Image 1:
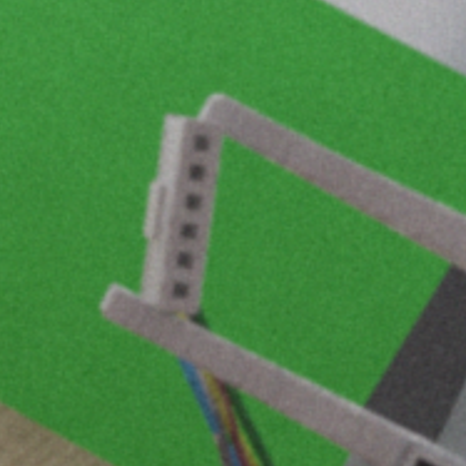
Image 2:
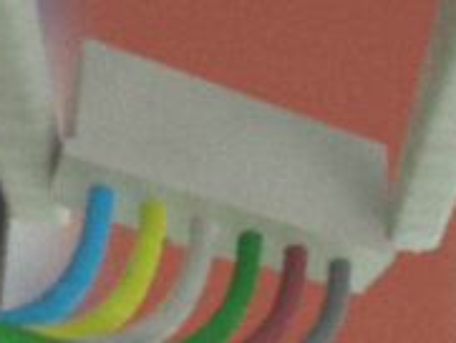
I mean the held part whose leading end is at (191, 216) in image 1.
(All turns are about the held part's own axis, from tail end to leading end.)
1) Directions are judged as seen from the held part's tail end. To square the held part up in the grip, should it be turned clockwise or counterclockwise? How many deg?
20° counterclockwise
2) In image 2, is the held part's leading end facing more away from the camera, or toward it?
away
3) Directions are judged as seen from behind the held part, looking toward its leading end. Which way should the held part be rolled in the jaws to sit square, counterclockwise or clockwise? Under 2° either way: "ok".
counterclockwise
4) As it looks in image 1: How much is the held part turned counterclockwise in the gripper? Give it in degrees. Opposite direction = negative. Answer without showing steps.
20
